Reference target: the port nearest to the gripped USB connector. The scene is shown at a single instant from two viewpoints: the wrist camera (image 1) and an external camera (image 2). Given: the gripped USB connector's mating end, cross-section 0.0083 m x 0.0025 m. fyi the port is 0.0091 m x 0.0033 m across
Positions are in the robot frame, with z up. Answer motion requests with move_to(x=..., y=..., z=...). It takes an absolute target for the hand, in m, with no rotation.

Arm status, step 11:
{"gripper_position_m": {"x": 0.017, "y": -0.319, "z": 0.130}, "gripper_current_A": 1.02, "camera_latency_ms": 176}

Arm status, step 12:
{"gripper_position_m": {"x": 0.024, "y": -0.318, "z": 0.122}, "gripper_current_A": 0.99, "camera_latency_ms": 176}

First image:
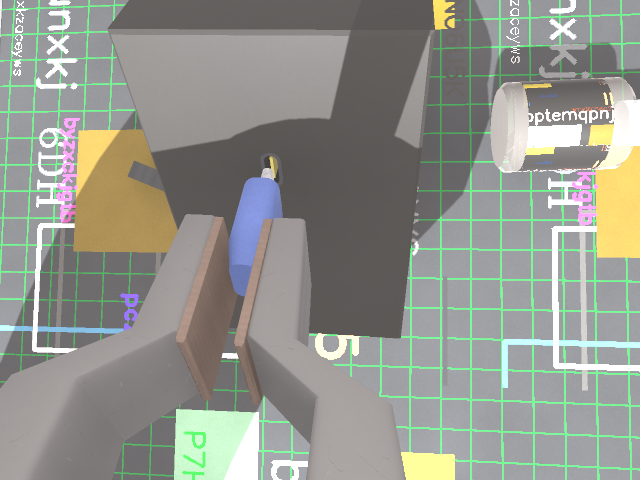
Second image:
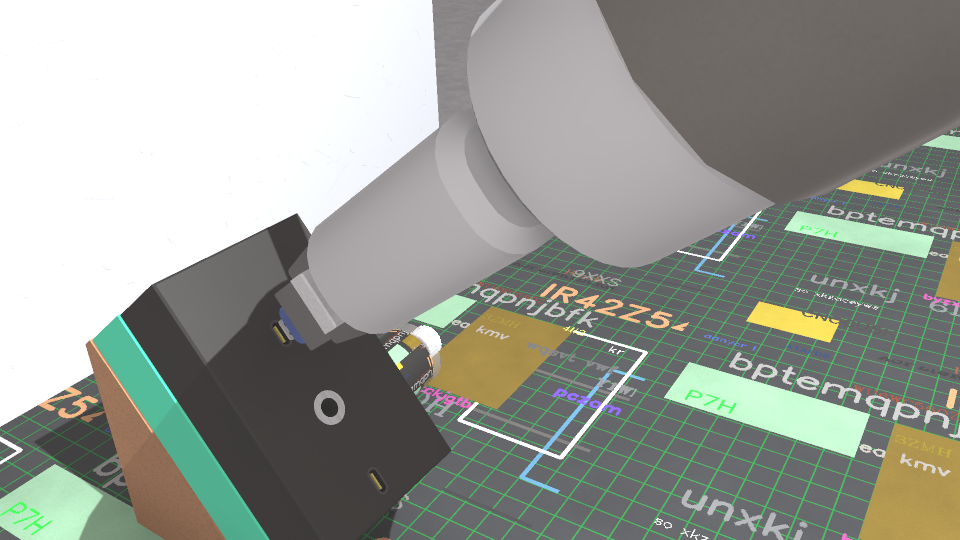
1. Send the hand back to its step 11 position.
move_to(x=0.017, y=-0.319, z=0.130)
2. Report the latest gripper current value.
0.99 A
